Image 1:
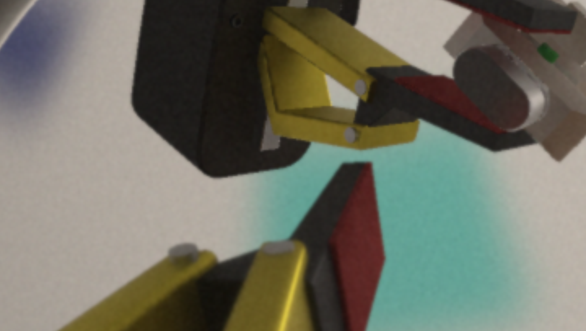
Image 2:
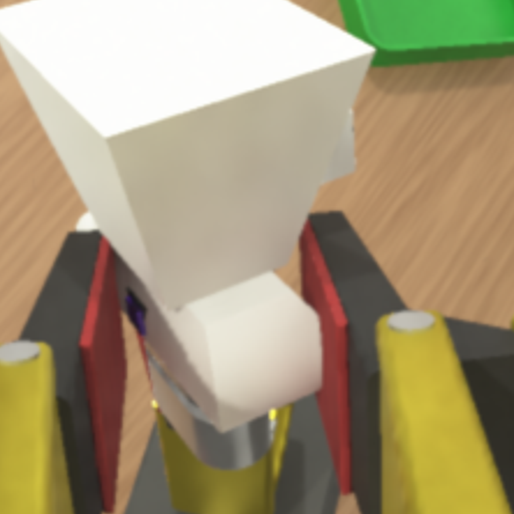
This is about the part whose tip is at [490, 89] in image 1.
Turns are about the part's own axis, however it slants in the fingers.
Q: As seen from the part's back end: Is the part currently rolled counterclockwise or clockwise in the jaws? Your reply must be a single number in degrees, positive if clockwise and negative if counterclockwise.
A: -25
